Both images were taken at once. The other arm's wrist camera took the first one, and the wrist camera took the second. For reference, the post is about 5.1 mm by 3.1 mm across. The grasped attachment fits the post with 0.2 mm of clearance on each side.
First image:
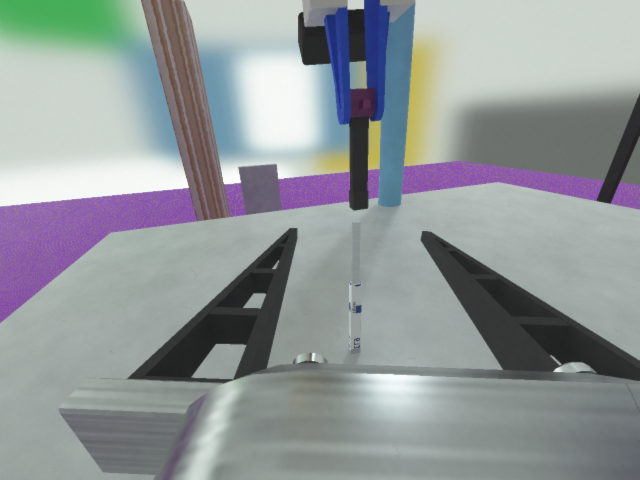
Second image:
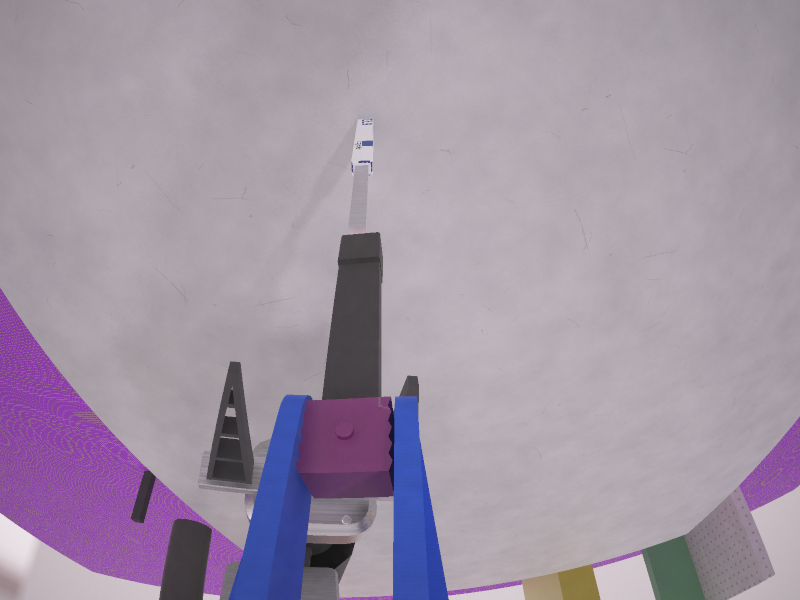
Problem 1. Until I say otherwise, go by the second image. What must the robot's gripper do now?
Roll the grasped attachment 4.3° clockwise, as seen from its rear end. Move the grasped attachment 2 mm left and 1 mm to the far side. Then slide it straight on.

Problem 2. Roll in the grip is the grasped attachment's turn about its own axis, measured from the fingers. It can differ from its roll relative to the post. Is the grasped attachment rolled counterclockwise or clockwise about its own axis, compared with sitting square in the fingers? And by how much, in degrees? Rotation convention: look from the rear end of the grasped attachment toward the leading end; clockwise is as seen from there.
4.2° counterclockwise
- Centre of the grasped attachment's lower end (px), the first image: (358, 208)
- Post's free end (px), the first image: (356, 221)
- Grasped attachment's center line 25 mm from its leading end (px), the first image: (358, 169)
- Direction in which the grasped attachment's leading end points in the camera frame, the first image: [0.06, 0.90, 0.42]
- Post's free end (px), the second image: (357, 231)
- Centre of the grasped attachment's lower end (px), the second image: (362, 246)
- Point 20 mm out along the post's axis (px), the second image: (354, 271)
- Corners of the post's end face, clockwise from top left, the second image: (348, 227), (365, 226), (366, 235), (349, 236)
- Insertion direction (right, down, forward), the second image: [-0.05, -0.63, 0.77]
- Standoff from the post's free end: 9 mm
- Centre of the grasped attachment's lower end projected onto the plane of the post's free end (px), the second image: (363, 229)
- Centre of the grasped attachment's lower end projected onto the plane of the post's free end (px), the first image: (358, 221)
